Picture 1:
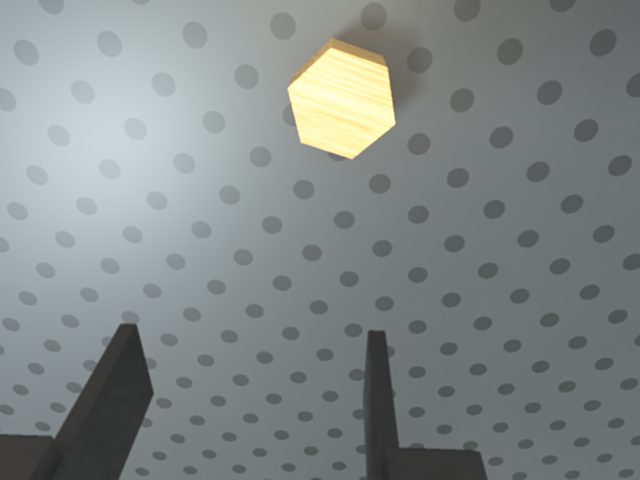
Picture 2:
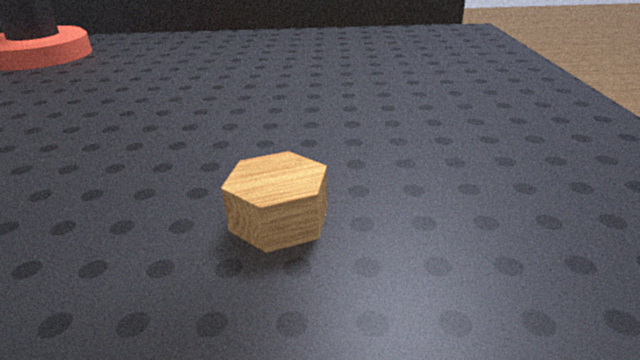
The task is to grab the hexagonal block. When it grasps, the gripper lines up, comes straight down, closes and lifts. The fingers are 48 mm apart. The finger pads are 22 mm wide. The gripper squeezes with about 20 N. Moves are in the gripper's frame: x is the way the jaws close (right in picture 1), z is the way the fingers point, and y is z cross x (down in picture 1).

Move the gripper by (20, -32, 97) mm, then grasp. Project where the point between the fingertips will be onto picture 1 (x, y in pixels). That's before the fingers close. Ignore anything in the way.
(344, 97)

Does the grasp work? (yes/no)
no

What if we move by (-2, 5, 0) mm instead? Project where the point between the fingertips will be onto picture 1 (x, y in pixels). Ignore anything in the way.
(248, 377)

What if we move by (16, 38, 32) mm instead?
(327, 375)
